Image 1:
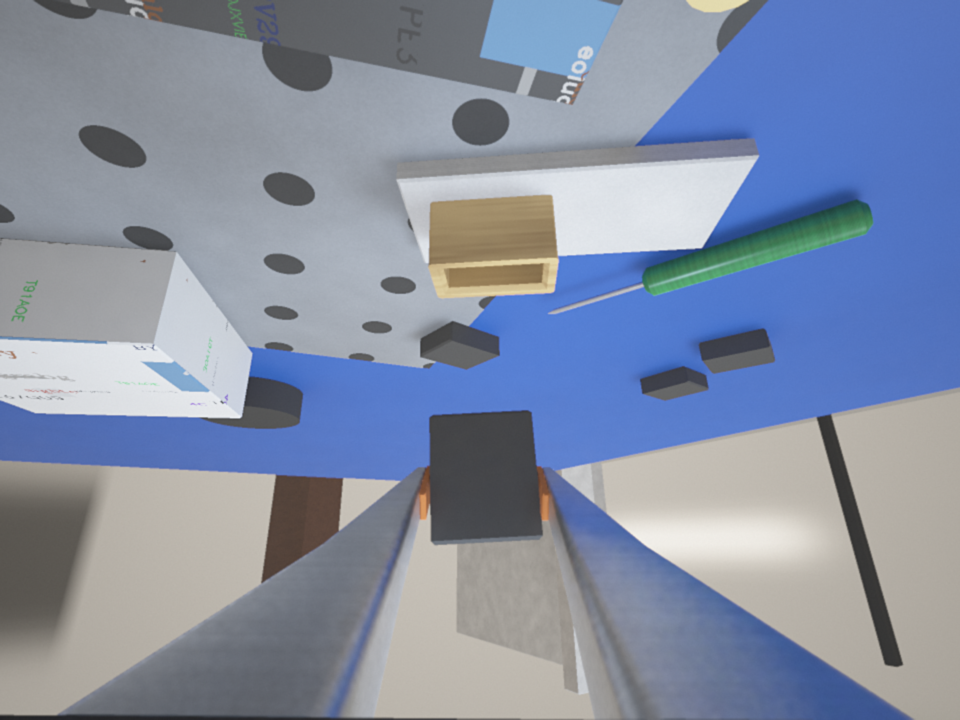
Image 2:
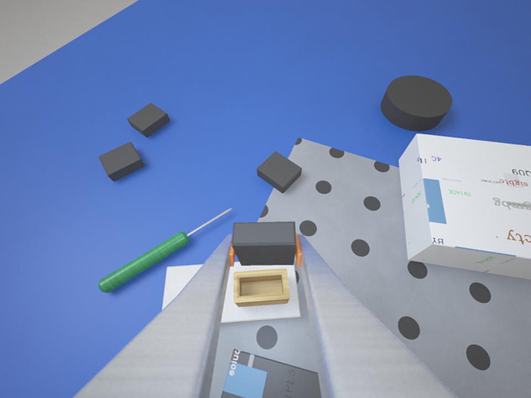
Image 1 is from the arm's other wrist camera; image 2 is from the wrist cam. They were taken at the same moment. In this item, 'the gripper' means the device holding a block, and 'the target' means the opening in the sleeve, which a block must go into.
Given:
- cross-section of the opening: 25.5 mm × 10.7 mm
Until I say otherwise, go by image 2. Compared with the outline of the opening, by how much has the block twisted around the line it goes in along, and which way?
Clockwise, 4°.
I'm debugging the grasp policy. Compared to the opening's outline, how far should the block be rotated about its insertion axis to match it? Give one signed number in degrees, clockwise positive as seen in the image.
-4°
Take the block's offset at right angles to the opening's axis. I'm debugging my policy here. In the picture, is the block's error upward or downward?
Upward
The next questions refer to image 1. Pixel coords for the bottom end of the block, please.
(480, 416)
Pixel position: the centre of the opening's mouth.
(494, 279)
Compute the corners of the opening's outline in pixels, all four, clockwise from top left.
(442, 271), (544, 265), (542, 287), (448, 292)
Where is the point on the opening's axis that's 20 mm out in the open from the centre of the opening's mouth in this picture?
(496, 350)
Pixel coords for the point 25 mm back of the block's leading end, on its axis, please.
(485, 522)
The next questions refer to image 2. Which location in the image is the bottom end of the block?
(267, 256)
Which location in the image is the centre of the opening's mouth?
(261, 284)
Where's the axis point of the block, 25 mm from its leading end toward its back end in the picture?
(264, 236)
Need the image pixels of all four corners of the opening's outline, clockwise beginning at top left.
(239, 277), (281, 274), (283, 292), (239, 296)
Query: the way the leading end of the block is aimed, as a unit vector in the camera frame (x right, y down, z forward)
[0.05, 0.50, 0.87]
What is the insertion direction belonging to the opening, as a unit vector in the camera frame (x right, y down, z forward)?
[0.02, 0.50, 0.87]
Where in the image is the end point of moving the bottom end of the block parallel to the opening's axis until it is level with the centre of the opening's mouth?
(268, 274)
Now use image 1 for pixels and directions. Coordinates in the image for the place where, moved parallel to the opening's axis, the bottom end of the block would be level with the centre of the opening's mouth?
(478, 291)
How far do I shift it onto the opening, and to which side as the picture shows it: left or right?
4.3 mm to the right
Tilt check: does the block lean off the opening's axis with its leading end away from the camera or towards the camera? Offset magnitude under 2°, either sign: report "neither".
neither
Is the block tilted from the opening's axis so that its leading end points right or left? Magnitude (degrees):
left, 2°
